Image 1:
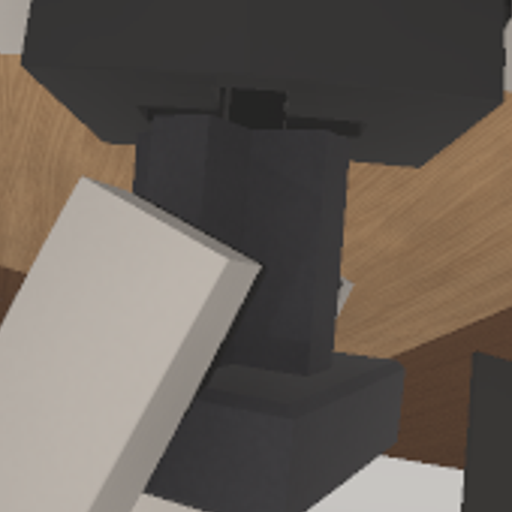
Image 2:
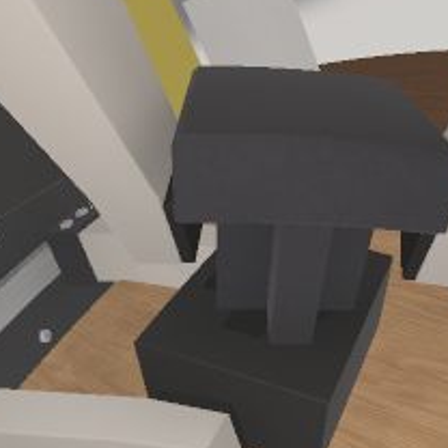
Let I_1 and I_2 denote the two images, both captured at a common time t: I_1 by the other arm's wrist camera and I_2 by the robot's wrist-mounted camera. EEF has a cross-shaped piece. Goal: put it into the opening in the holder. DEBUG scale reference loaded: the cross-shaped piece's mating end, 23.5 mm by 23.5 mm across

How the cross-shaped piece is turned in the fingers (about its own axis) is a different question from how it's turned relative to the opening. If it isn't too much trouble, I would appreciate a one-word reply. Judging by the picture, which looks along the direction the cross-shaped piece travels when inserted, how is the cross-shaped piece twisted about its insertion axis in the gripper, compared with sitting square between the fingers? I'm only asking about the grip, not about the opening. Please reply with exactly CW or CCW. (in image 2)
CCW
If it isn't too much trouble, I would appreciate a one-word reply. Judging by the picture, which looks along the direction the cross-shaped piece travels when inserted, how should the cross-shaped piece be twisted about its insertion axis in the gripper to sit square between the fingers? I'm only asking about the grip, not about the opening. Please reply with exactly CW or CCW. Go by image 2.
CW
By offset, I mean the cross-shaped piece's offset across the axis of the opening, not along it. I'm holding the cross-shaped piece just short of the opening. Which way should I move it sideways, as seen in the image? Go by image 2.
Left.
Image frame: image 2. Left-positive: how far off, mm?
-2.7 mm
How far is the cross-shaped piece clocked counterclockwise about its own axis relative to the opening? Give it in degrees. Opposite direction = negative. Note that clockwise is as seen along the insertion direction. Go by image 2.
+27
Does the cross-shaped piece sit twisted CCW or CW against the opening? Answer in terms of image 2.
It sits twisted 27° CCW.
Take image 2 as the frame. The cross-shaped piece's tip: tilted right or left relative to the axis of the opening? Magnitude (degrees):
Left, 3 deg
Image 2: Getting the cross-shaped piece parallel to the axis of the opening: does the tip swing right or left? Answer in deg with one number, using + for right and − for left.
+3
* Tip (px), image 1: [240, 135]
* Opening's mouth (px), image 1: [252, 120]
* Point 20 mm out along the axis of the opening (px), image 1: [236, 310]
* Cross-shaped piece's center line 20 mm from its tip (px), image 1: [225, 316]
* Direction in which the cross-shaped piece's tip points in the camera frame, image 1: [0.08, -1.00, -0.04]
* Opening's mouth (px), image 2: [268, 291]
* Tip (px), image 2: [284, 296]
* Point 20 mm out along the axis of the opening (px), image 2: [270, 191]
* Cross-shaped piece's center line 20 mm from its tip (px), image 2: [297, 196]
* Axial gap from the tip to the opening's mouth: 0.9 mm
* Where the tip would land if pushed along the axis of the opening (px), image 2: [284, 300]
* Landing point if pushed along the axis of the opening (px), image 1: [240, 127]
